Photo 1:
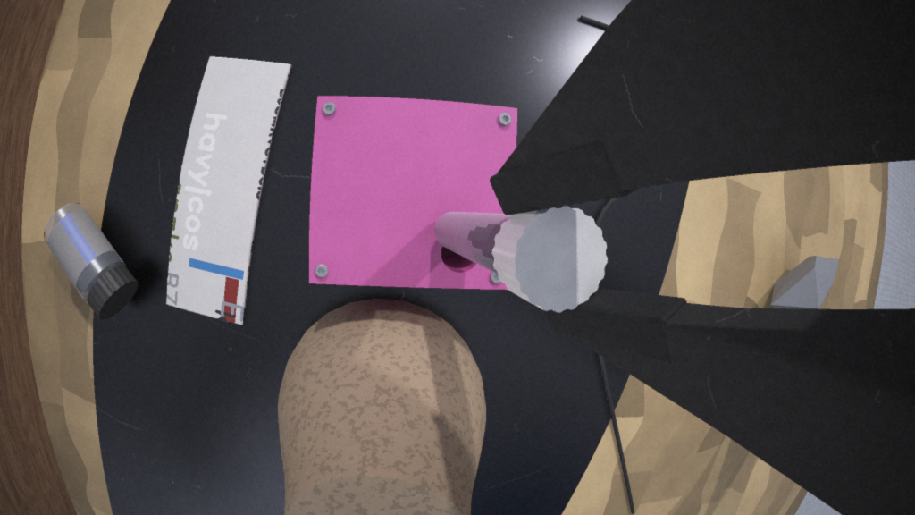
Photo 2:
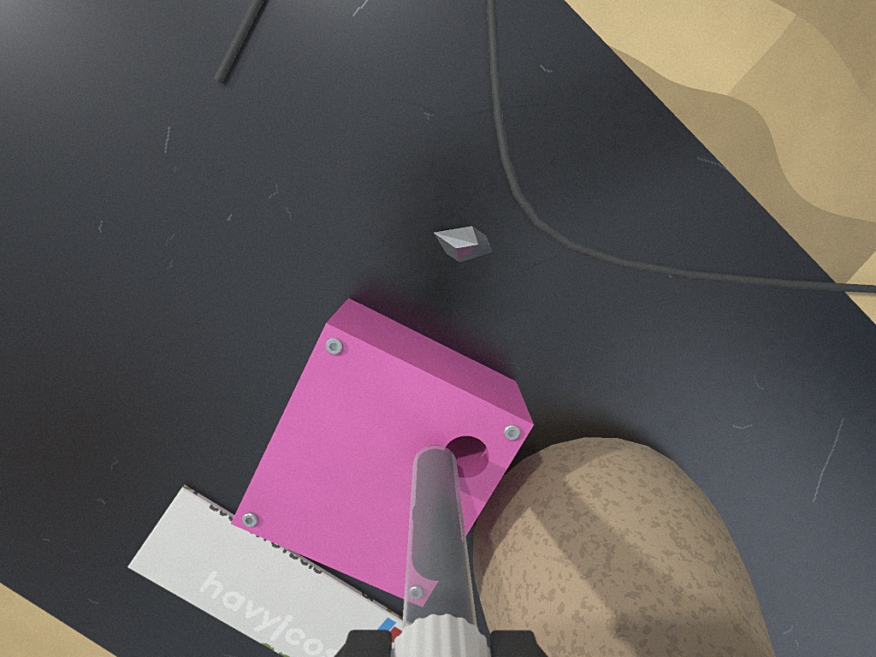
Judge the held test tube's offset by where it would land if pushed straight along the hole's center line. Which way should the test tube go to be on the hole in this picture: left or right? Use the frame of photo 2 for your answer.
right
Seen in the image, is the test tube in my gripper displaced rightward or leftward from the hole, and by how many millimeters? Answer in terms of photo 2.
Leftward, 11 mm
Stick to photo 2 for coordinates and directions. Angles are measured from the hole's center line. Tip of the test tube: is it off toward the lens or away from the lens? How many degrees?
Away from the lens, 3.8°
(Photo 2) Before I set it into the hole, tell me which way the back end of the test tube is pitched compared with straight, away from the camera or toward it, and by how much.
Toward the camera by 3.8°
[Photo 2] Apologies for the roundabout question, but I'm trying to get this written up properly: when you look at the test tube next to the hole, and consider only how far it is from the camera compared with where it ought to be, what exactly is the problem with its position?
It's too close to the camera
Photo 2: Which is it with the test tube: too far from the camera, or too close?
Too close to the camera, 1 mm.
